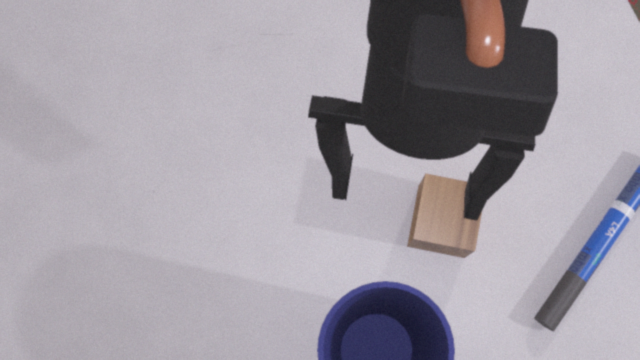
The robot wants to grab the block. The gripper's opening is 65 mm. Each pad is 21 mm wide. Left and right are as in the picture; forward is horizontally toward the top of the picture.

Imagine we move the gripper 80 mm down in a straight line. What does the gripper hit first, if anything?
Nothing
